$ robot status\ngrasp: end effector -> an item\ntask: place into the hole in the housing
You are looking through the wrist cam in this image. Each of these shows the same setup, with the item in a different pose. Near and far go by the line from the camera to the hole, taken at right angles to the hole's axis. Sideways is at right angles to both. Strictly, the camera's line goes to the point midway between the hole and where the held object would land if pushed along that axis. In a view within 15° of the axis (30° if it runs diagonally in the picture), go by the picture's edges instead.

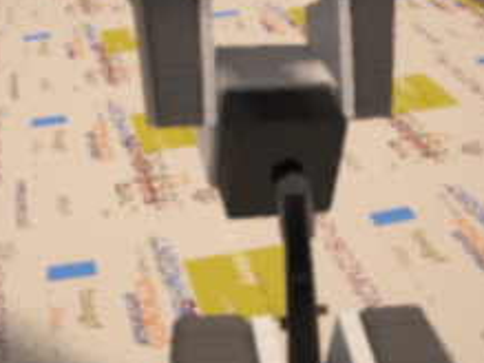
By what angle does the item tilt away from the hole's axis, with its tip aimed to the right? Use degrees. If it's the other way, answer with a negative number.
+9
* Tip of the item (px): [294, 188]
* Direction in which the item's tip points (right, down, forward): [0.16, -0.35, 0.92]

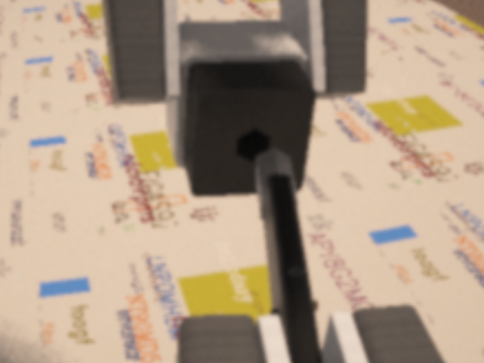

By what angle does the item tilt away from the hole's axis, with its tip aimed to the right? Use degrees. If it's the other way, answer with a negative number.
+8
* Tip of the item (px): [272, 163]
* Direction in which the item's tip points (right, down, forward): [0.09, -0.45, 0.89]

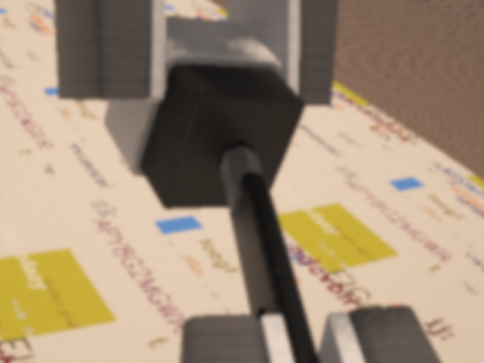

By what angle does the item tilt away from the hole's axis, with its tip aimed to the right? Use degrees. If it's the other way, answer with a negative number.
+13
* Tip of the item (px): [238, 161]
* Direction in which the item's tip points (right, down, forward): [-0.01, -0.46, 0.89]

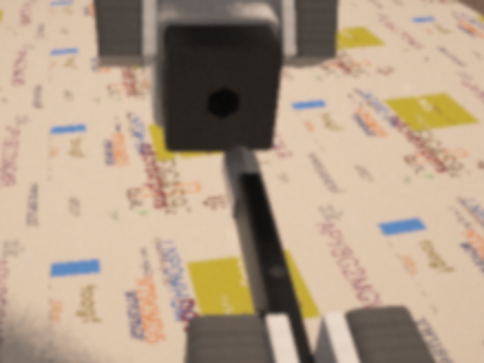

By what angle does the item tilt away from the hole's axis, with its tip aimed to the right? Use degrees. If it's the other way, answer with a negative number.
0
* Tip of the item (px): [238, 161]
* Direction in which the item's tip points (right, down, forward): [-0.01, -0.46, 0.89]

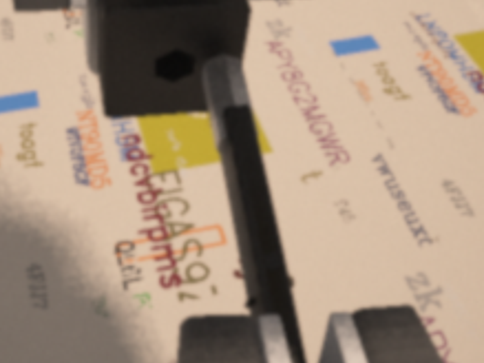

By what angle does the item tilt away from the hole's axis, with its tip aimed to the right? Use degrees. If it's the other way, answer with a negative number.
+2
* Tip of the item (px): [220, 67]
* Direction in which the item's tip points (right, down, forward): [-0.10, -0.79, 0.60]

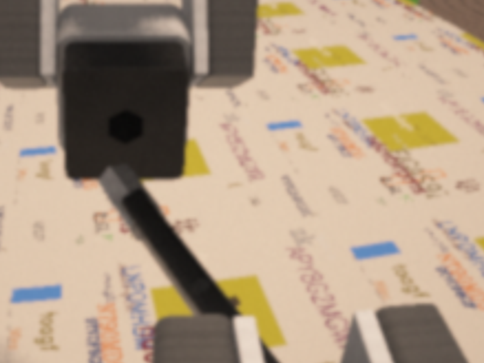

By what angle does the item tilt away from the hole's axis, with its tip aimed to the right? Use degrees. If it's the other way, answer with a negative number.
-21
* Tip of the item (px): [115, 179]
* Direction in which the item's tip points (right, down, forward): [-0.37, -0.40, 0.84]

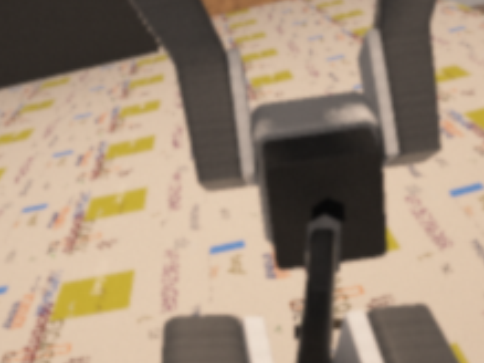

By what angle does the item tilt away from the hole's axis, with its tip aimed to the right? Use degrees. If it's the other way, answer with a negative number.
+5
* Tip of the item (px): [324, 231]
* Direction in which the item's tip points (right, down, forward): [0.27, -0.18, 0.95]

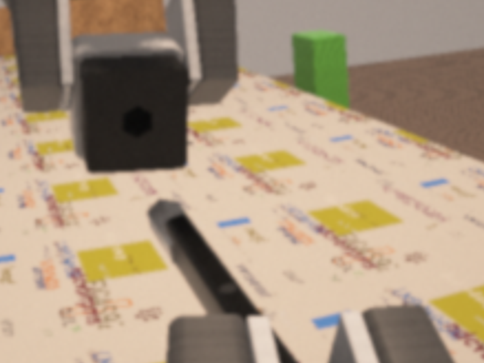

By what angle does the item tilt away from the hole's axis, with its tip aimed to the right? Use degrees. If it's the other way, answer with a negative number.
-6
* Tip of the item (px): [163, 214]
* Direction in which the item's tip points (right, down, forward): [-0.23, -0.26, 0.94]
